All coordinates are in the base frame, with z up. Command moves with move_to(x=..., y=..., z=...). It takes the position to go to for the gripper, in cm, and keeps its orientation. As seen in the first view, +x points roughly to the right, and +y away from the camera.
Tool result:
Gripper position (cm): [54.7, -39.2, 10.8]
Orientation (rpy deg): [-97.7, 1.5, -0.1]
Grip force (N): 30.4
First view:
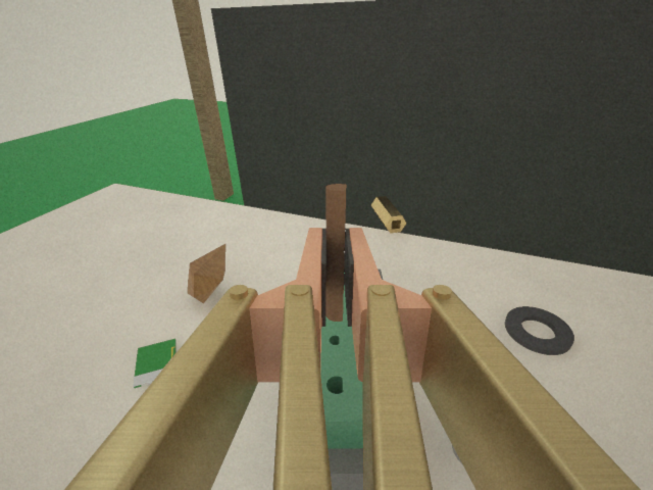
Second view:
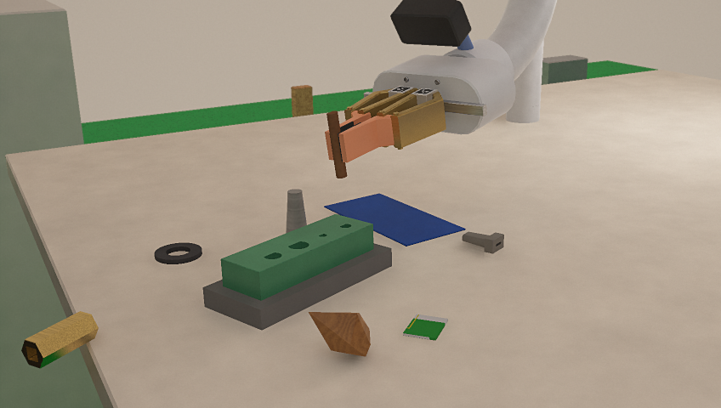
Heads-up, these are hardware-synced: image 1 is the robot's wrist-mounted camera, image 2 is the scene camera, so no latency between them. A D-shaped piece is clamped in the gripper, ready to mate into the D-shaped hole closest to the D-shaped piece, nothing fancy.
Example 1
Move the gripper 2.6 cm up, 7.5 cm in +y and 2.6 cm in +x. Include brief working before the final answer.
Now at [54.7, -39.2, 10.8]
Move by [2.6, 7.5, 2.6]
x: 54.7 + 2.6 = 57.3
y: -39.2 + 7.5 = -31.7
z: 10.8 + 2.6 = 13.4
So: move_to(x=57.3, y=-31.7, z=13.4)

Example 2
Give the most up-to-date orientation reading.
[-97.7, 1.5, -0.1]
